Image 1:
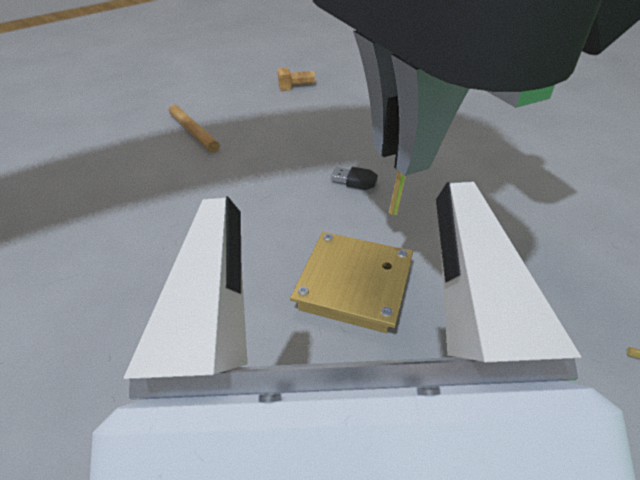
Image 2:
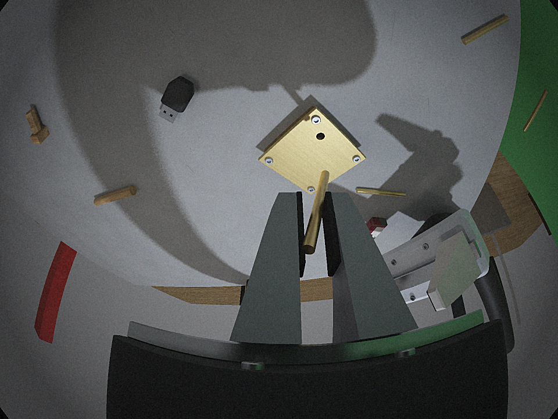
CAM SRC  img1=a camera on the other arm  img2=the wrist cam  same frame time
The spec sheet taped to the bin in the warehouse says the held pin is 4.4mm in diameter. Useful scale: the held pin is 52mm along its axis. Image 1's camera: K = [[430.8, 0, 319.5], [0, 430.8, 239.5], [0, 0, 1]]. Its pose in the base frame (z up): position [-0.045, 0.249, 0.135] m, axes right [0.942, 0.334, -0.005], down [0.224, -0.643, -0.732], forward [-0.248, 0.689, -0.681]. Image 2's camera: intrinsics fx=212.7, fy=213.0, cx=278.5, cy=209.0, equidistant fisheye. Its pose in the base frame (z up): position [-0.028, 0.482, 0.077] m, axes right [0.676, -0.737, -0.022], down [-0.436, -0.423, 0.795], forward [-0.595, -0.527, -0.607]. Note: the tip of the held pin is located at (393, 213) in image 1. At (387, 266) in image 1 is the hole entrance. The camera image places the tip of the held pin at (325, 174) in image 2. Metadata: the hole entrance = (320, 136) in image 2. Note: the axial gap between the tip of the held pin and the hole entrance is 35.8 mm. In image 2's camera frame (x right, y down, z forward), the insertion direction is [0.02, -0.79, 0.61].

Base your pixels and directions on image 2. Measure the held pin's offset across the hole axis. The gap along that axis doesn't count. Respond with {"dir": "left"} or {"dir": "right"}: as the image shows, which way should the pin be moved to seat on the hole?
{"dir": "right"}
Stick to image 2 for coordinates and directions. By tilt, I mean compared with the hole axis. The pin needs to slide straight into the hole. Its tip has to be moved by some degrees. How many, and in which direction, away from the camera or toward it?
19 degrees, toward the camera.
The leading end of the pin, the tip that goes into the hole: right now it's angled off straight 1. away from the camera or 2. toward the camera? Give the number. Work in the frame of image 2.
1
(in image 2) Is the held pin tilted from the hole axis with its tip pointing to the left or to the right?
Right
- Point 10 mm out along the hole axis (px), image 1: (389, 253)
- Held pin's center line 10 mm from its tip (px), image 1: (397, 194)
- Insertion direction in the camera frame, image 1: [0.01, 0.73, 0.68]
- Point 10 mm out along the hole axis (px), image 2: (322, 145)
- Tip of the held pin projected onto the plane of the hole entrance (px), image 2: (317, 135)
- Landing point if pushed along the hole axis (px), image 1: (385, 263)
